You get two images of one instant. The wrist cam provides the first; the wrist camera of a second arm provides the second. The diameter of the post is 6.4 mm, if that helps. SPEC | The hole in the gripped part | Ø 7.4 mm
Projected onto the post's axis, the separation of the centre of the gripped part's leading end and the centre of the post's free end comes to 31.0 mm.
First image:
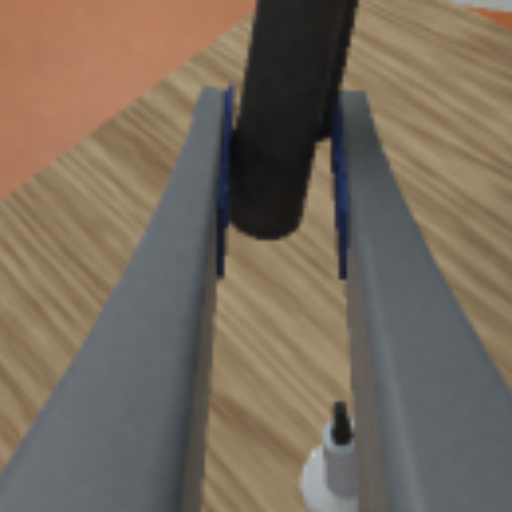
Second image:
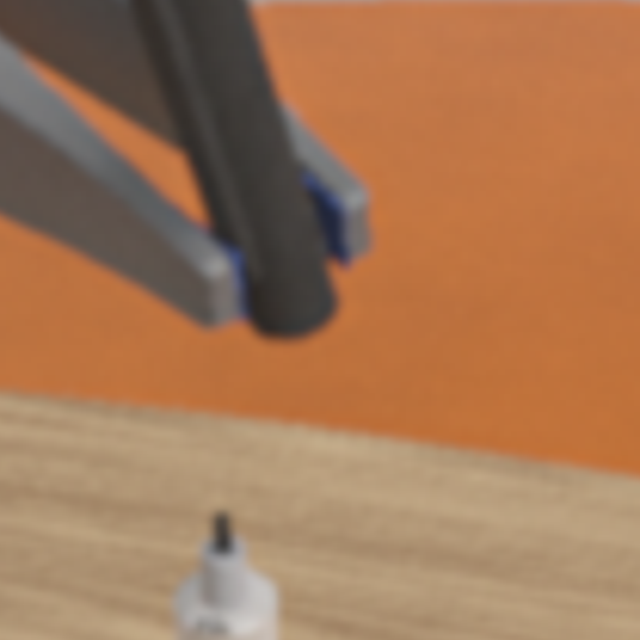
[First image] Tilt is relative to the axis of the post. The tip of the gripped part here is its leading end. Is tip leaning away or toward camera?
away
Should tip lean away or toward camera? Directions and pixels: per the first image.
toward
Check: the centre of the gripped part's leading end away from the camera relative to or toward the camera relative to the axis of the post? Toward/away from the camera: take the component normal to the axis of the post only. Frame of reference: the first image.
away
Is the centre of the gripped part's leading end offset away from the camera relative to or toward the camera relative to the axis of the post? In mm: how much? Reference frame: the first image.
away, 5.7 mm
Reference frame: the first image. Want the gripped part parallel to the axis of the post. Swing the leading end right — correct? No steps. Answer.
yes
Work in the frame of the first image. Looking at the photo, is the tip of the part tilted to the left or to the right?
To the left.
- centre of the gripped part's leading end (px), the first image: [262, 210]
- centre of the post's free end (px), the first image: [339, 406]
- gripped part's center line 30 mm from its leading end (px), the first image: [295, 28]
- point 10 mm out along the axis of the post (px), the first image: [333, 353]
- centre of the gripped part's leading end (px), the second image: [293, 312]
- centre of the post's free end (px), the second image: [221, 516]
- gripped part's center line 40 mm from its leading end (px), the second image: [206, 40]
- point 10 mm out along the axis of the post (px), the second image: [218, 454]
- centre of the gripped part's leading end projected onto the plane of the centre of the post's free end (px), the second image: [296, 513]
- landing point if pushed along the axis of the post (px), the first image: [283, 379]
